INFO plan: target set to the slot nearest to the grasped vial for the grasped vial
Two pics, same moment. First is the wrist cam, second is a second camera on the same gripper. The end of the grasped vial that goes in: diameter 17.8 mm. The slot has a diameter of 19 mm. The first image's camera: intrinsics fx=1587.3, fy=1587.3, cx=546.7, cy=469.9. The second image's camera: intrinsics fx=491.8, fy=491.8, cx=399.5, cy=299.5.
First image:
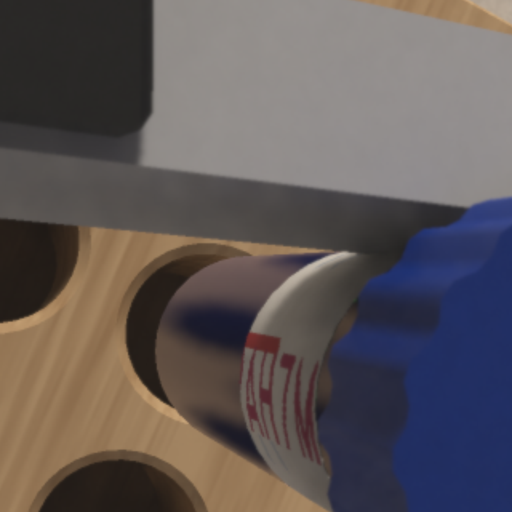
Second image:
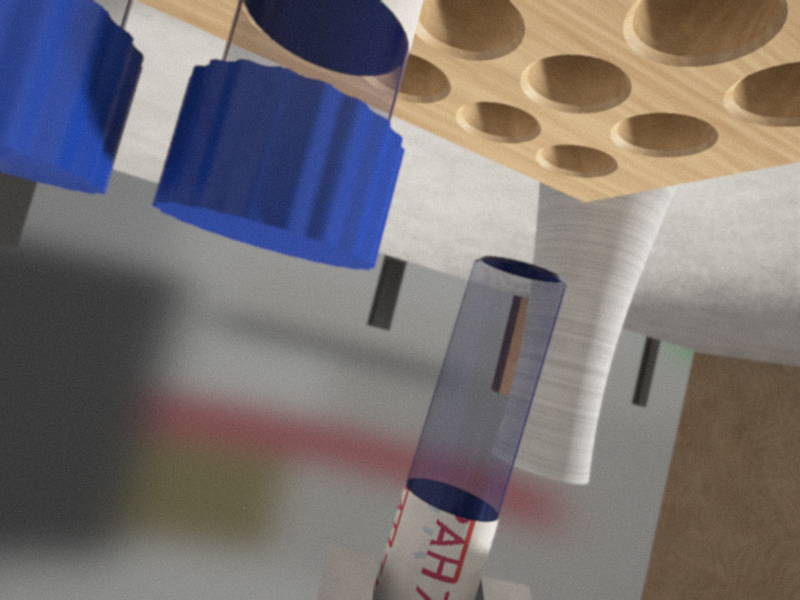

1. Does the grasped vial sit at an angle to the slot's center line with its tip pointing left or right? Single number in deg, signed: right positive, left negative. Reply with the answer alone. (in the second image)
+3
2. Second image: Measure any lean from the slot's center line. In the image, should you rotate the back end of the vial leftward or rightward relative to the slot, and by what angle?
Rightward, 3°
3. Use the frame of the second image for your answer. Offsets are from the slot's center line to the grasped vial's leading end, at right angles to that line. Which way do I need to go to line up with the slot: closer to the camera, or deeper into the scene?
Deeper into the scene.
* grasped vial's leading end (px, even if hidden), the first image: (251, 351)
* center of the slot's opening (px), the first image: (210, 335)
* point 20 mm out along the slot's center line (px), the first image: (240, 331)
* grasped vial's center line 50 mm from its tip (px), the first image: (393, 387)
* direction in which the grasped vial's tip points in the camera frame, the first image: [-0.36, -0.12, 0.93]
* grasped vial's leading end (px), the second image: (520, 269)
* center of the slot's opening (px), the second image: (573, 86)
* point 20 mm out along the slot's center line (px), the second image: (551, 182)
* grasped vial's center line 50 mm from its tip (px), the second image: (443, 526)
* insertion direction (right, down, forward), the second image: [0.25, -0.97, 0.06]
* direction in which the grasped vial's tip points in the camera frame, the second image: [0.30, -0.95, 0.06]
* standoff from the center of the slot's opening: 0.0388 m
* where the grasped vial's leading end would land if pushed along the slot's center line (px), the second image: (566, 78)
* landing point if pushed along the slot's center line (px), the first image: (190, 354)
